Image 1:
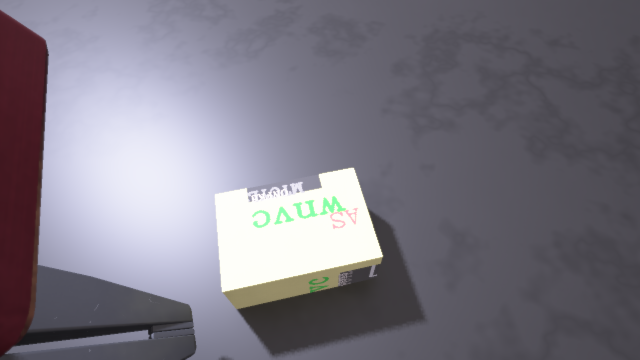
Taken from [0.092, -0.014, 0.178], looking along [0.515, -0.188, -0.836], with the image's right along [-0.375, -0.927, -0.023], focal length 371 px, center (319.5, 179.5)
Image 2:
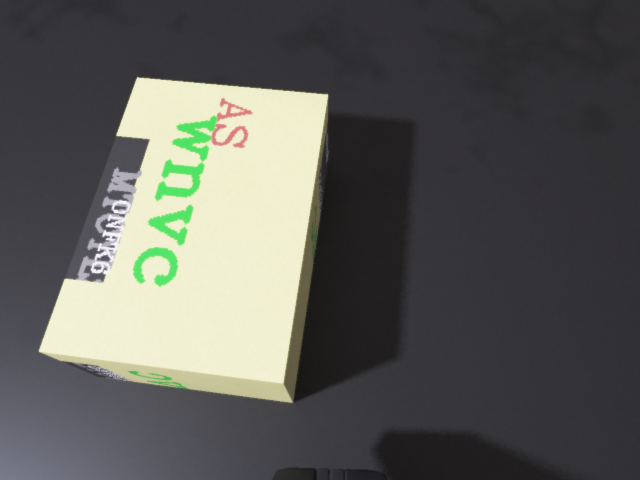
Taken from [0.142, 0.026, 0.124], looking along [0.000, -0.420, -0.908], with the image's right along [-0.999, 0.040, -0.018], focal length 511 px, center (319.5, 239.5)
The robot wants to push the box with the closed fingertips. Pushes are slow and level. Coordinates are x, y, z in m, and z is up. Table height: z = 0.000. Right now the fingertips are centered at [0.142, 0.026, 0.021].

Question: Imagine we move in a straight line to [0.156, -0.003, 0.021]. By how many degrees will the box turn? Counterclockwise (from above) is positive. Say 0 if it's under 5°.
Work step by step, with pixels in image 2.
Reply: The push goes from [330, 475] to [254, 327].
In image 2, it goes mostly up.
The center of mass is at [213, 235]. Projected to the push's height, it's at [205, 221].
The push's line passes through the center of mass.
Pushing up, through the center of mass, slides it with almost no turn.
Answer: 0
